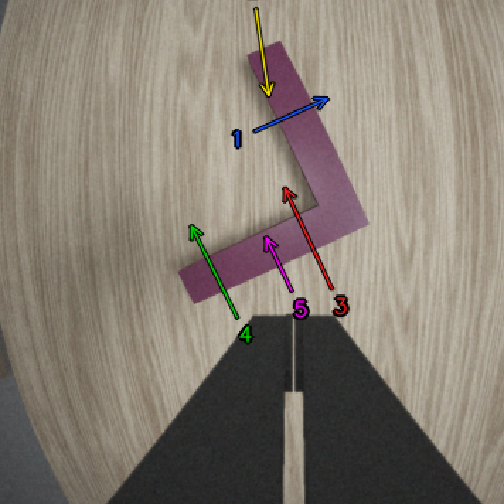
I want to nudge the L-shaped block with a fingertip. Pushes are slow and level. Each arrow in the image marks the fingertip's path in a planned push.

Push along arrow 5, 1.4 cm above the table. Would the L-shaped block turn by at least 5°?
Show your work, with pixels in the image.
The push goes from [291, 291] to [266, 238].
In the image, it goes mostly up.
The center of mass is at [284, 188].
The push's line passes left of the center of mass.
Pushing up, left of the center of mass, turns it clockwise.
Answer: Yes
